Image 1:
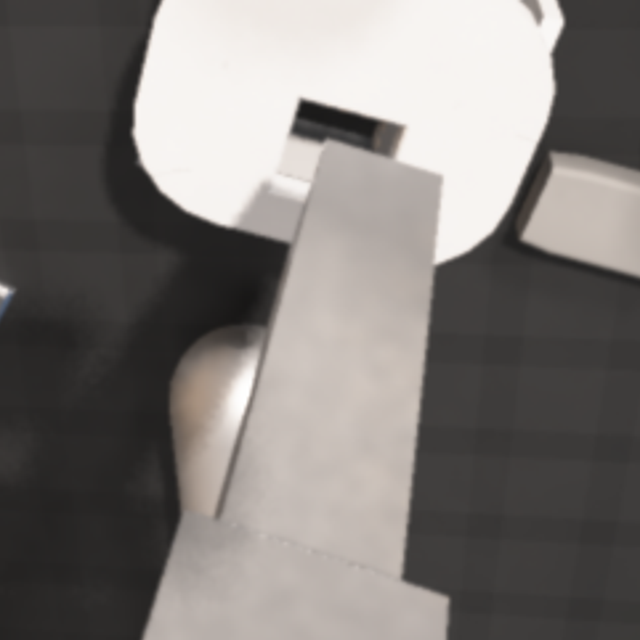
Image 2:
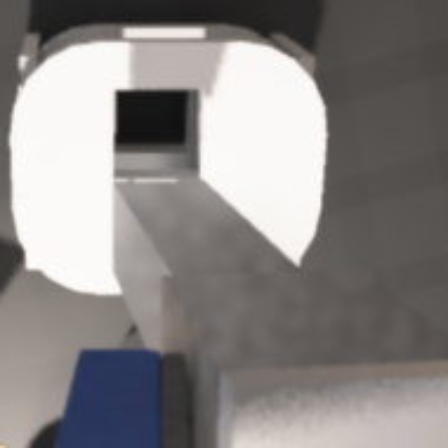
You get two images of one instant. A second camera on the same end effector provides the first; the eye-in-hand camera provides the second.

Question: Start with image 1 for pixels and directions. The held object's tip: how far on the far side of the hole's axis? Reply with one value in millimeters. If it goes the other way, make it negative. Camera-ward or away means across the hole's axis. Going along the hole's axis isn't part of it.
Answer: -8.8
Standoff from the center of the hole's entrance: 29.4 mm
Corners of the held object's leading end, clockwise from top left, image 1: [326, 138], [443, 175], [405, 268], [294, 233]
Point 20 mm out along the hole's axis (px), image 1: [333, 223]
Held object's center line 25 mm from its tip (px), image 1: [344, 317]
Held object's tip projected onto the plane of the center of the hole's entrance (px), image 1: [367, 110]
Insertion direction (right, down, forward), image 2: [-0.05, -0.41, 0.91]

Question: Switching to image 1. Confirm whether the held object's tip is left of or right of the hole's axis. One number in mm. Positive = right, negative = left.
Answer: 4.6
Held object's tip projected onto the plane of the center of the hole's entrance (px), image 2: [146, 182]
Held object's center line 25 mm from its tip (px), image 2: [184, 263]
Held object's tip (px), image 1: [366, 205]
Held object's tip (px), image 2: [157, 226]
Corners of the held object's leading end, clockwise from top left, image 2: [111, 181], [204, 179], [201, 269], [112, 272]

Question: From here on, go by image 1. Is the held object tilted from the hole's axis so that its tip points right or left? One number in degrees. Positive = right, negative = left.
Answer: 6

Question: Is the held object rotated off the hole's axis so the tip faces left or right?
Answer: Right

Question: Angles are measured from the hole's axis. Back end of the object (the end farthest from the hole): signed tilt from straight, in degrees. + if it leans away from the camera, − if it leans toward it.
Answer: 2°

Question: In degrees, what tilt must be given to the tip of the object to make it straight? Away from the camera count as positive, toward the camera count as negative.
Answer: +2°
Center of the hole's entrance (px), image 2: [157, 134]

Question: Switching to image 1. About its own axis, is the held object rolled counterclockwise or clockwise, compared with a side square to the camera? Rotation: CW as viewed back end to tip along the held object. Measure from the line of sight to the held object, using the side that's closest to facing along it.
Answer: Clockwise
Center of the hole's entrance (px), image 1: [336, 159]

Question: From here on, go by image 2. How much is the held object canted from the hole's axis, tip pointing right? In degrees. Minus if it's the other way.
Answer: -5

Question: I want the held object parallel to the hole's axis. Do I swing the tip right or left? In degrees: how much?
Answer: 5 degrees right
